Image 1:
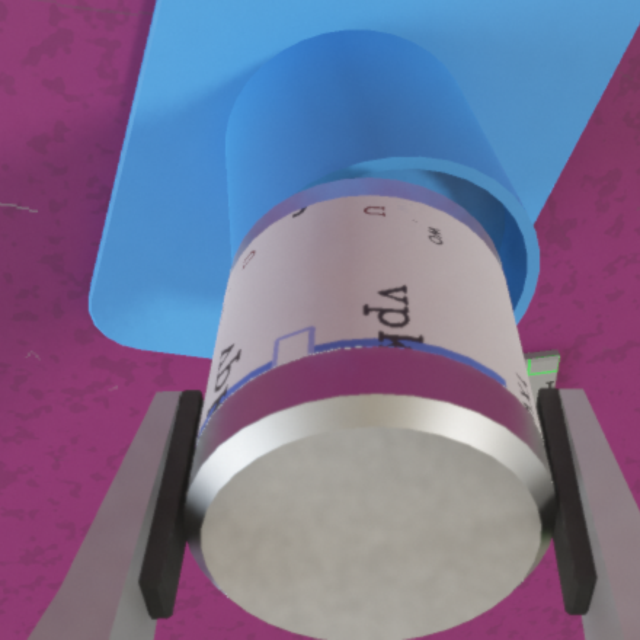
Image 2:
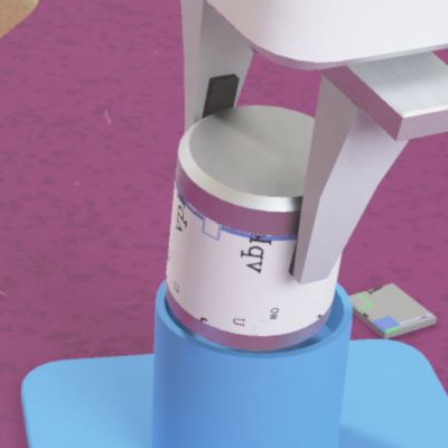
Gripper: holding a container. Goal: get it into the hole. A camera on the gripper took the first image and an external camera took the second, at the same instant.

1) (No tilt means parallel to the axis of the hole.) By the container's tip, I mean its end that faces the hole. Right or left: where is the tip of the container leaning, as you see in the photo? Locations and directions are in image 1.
right
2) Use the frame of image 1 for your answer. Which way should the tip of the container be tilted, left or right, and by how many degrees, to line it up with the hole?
Left, 8 degrees
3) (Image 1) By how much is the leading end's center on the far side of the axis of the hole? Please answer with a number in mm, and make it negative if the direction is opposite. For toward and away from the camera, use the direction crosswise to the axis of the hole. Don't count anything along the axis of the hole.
-5
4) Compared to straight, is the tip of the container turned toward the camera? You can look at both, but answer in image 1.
No
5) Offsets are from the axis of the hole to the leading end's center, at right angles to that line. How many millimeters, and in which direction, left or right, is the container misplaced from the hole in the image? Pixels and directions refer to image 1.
3 mm, left
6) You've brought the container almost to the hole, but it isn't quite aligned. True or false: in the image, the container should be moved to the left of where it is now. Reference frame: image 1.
False
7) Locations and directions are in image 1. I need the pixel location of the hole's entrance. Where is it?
(391, 289)
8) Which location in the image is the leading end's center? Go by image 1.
(366, 286)
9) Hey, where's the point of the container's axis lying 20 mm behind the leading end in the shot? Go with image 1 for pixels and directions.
(369, 389)
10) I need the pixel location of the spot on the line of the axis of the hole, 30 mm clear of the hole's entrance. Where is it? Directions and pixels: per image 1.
(436, 449)
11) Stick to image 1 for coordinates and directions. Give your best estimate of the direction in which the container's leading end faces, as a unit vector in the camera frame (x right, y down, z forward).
[-0.04, -0.54, 0.84]
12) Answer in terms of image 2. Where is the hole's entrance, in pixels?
(254, 303)
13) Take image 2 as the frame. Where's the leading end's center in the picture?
(247, 301)
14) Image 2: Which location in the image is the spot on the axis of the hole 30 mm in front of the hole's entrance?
(262, 188)
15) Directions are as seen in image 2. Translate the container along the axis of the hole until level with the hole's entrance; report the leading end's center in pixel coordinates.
(246, 317)
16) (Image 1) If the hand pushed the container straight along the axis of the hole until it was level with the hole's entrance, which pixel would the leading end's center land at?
(362, 266)
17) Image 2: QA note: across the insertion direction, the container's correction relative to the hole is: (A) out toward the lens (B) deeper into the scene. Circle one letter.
B
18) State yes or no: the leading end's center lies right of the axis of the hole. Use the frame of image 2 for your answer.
no
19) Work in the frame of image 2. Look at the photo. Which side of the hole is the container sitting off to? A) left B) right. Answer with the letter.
A
